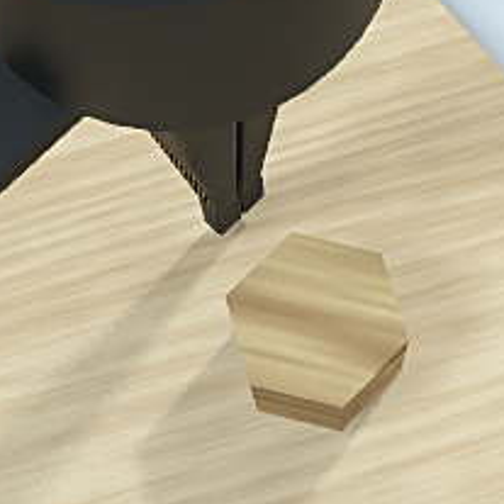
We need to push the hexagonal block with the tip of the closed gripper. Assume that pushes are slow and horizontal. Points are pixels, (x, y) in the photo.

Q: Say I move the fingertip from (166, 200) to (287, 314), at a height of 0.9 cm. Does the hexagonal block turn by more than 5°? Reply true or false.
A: false
